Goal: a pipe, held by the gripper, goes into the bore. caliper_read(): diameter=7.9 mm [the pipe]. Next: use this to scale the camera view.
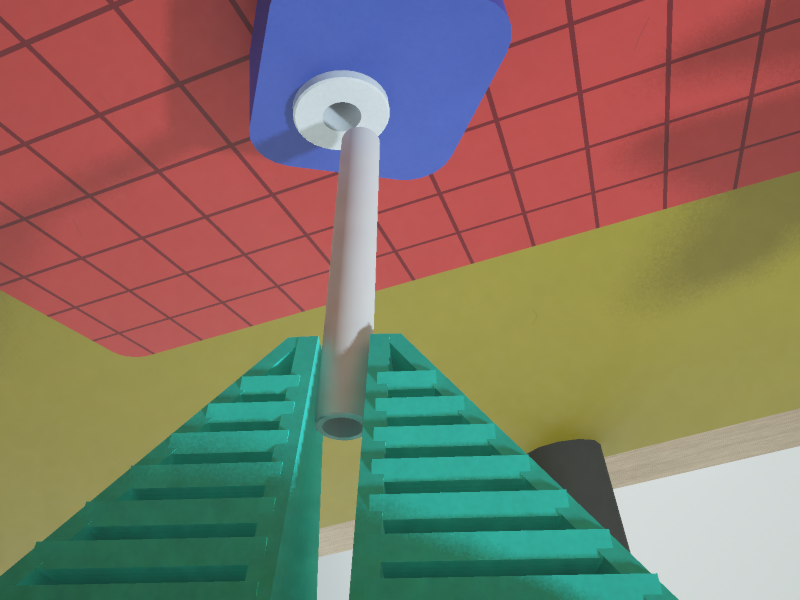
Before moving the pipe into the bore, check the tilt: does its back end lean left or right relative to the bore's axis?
left

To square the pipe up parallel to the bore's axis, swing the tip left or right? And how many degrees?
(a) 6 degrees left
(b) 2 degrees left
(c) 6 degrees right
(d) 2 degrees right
a

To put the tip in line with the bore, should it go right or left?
left

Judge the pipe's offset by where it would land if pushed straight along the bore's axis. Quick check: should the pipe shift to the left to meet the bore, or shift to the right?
It should shift to the left.

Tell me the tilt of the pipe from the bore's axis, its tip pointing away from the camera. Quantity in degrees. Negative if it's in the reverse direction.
10

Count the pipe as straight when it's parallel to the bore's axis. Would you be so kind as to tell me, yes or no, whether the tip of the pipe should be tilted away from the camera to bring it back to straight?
No

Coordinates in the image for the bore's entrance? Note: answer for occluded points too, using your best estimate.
(342, 117)

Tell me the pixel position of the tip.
(360, 142)

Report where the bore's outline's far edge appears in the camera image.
(343, 131)

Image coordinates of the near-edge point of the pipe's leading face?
(359, 126)

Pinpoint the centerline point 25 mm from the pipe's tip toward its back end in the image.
(355, 227)

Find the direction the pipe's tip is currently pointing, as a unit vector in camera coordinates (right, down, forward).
[0.00, -0.77, 0.64]

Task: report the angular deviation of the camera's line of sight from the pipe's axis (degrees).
37 degrees

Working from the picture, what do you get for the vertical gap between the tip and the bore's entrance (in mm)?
8 mm

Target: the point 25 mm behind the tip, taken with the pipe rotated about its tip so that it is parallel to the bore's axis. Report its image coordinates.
(372, 241)

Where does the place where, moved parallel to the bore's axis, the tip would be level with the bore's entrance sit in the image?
(357, 114)

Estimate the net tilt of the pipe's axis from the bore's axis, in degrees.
12 degrees
